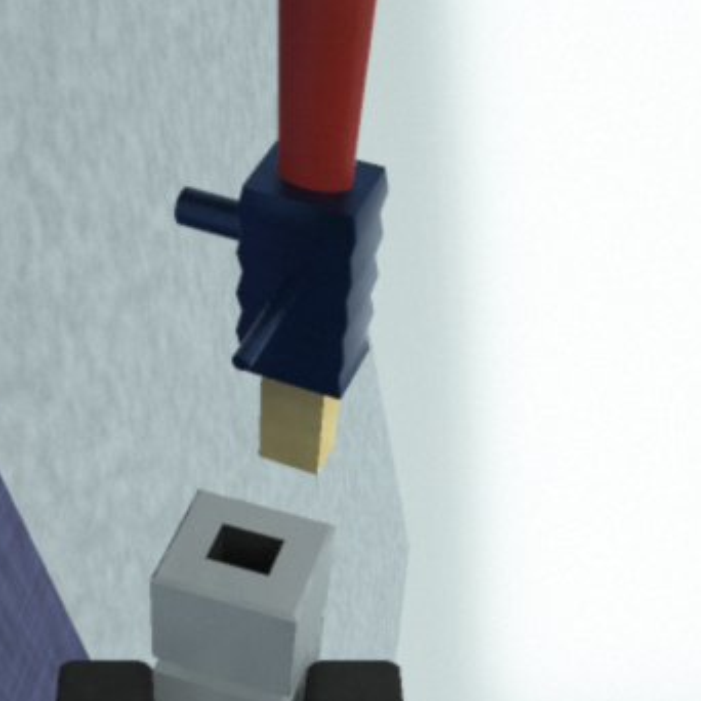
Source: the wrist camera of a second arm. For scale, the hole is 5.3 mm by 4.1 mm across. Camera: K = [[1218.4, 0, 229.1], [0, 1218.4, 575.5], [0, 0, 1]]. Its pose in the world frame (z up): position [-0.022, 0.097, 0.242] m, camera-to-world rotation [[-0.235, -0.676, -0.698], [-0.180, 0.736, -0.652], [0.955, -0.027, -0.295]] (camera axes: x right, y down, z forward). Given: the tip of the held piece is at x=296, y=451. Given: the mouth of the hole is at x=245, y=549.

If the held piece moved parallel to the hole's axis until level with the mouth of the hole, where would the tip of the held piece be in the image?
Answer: x=288, y=544
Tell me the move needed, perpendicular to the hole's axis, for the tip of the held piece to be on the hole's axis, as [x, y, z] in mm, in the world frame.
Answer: [0.9, 1.2, -3.2]
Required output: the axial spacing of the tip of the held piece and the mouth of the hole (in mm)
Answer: 10
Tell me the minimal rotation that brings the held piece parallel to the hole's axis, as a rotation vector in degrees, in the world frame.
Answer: [1, -1, -3]
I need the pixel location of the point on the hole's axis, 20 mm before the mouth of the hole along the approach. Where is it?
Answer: x=255, y=349
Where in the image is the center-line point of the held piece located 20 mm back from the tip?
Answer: x=311, y=222
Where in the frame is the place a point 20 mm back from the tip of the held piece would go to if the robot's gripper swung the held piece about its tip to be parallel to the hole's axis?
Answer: x=318, y=213
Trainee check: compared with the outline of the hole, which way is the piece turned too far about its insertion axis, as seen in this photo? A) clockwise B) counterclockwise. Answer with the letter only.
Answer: A
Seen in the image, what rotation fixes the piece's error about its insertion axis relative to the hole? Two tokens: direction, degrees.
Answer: anticlockwise 5
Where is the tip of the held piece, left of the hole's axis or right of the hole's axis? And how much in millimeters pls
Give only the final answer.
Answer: 3 mm right
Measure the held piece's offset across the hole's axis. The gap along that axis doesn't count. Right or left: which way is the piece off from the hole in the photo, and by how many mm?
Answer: Right, 3 mm
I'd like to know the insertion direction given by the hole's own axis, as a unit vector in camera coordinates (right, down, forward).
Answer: [-0.03, 0.66, 0.75]
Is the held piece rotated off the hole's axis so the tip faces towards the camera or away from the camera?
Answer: Away
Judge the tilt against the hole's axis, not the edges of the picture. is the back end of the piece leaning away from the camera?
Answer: no
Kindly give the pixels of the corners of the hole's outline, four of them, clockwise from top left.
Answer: x=222, y=523, x=285, y=540, x=268, y=576, x=205, y=558
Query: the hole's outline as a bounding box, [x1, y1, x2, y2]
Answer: [205, 523, 285, 576]
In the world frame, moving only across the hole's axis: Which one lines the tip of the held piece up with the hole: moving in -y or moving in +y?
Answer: +y
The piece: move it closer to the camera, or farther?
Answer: Closer
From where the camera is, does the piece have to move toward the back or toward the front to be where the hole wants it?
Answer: front
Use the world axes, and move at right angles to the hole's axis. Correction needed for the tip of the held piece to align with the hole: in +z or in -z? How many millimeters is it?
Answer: 3 mm -z
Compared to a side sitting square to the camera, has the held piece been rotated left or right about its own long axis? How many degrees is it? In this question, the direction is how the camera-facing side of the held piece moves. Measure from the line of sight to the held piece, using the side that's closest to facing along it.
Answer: 20° left
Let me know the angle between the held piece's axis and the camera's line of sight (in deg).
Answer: 44
